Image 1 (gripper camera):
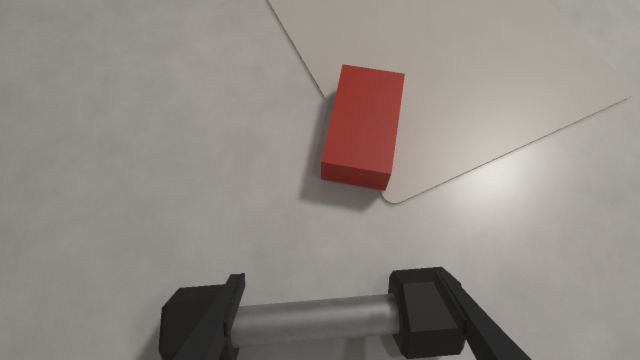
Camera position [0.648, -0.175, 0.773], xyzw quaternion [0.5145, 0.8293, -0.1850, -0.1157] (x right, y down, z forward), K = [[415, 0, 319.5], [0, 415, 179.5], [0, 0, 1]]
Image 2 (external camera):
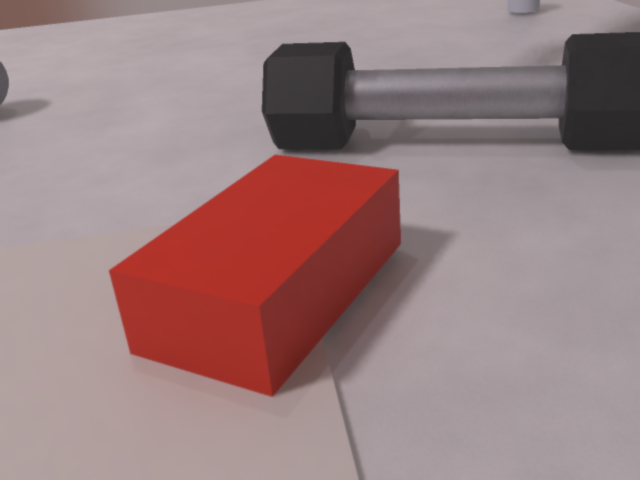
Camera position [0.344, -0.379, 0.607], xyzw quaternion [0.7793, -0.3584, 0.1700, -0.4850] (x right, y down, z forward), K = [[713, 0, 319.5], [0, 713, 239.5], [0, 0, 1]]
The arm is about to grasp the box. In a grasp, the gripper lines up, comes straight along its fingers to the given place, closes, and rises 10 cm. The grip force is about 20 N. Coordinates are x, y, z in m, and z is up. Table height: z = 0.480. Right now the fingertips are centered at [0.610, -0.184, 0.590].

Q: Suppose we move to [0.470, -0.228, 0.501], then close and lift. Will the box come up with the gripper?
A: Yes.

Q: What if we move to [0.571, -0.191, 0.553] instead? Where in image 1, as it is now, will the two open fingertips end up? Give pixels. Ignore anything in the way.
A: [281, 224] and [430, 223]

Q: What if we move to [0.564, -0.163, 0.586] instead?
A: [333, 214] and [506, 213]

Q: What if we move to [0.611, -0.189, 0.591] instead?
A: [233, 276] and [423, 274]

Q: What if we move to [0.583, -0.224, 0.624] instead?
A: [181, 157] and [385, 156]

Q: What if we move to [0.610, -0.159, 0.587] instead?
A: [296, 306] and [487, 304]

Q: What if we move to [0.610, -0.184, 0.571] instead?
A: [251, 287] and [424, 285]

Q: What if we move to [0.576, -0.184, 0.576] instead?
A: [284, 223] and [450, 221]
